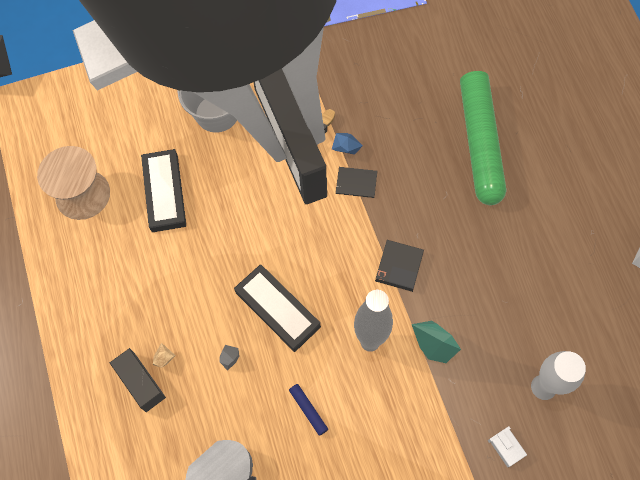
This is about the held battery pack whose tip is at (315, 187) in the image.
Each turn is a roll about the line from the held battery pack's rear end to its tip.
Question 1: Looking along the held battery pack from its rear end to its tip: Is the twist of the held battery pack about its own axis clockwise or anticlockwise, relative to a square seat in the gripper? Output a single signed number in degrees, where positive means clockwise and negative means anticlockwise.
-10
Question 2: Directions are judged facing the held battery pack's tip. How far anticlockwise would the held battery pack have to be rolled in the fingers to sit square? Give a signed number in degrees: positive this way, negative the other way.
10
